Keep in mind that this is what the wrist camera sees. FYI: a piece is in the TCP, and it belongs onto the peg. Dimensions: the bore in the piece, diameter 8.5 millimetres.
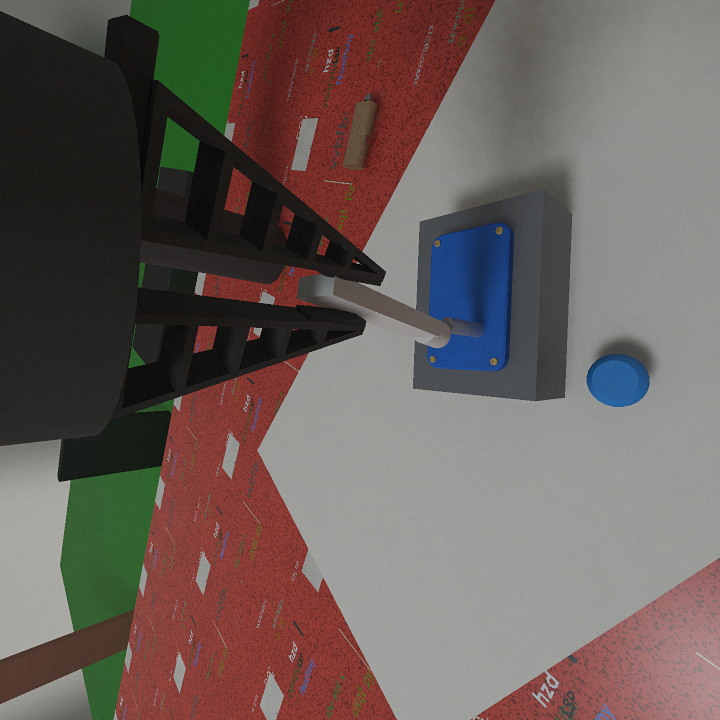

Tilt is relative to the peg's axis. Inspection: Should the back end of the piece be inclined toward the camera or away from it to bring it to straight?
The back end should be inclined 4° away from the camera.

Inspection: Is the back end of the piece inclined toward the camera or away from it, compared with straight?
The back end is inclined 4° toward the camera.

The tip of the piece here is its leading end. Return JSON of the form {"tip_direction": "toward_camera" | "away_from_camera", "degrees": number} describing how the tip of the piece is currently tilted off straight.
{"tip_direction": "away_from_camera", "degrees": 4}

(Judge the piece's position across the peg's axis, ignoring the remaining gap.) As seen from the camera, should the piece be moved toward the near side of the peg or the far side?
far

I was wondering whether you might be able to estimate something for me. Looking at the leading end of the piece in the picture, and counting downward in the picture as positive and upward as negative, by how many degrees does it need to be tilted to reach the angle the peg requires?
-7°

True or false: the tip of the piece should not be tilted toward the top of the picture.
False

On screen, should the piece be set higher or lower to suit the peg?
higher
